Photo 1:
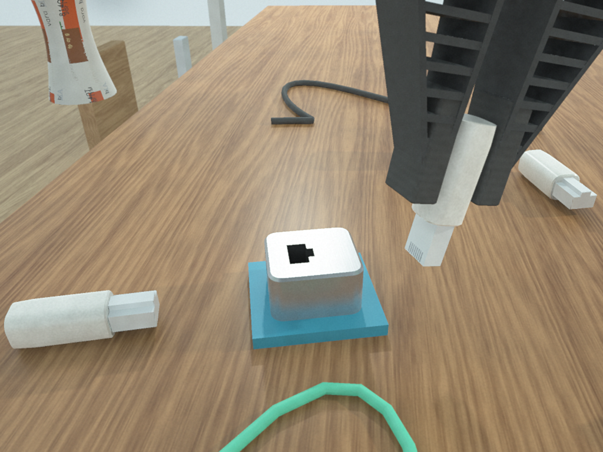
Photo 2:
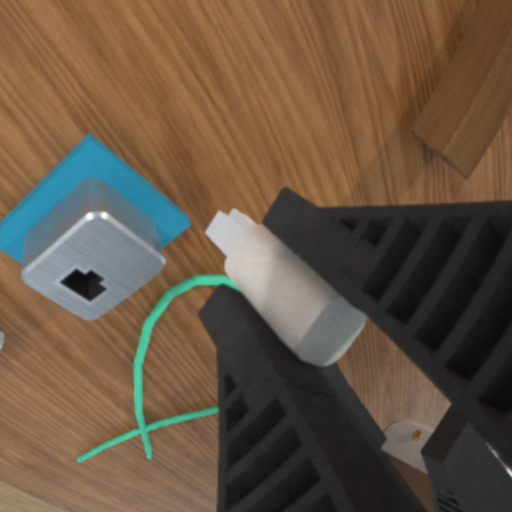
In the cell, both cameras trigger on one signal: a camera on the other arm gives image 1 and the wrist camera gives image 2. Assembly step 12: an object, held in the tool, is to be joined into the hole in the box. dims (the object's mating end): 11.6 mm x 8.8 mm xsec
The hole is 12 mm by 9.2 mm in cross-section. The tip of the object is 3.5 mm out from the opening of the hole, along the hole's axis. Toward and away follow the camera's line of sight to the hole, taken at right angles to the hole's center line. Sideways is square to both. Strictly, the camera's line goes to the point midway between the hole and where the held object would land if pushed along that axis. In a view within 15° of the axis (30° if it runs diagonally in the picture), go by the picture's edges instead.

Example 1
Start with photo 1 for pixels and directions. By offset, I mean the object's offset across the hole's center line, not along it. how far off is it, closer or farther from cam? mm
closer, 3.2 mm
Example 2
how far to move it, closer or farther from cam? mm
farther, 3.2 mm
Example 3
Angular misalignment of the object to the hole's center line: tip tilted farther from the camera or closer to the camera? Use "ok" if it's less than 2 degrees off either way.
Closer
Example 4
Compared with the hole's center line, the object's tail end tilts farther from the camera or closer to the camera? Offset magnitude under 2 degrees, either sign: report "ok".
Farther
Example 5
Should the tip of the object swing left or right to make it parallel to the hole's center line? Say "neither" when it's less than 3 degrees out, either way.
Right
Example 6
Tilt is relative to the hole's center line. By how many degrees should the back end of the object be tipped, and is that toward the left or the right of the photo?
11.6°, toward the left.
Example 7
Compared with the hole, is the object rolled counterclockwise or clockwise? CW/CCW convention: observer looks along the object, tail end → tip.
Counterclockwise
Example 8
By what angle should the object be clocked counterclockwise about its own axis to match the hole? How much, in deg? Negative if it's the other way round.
-12.1
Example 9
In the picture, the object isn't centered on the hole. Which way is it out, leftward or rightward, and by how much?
Rightward, 41.5 mm
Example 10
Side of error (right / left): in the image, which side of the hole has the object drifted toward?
Right
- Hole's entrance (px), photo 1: (297, 253)
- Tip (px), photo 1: (421, 257)
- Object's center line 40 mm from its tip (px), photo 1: (462, 140)
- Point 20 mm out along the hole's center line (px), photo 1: (296, 203)
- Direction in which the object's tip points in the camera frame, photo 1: [-0.20, 0.89, 0.41]
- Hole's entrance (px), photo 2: (83, 285)
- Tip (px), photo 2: (228, 230)
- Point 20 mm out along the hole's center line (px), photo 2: (86, 341)
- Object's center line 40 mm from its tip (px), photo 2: (314, 313)
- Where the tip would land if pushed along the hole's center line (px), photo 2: (224, 222)
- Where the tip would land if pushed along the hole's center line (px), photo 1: (420, 266)
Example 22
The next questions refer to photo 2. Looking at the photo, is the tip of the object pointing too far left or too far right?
It's pointing too far left.
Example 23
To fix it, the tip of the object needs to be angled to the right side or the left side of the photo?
It needs to be angled to the right side.
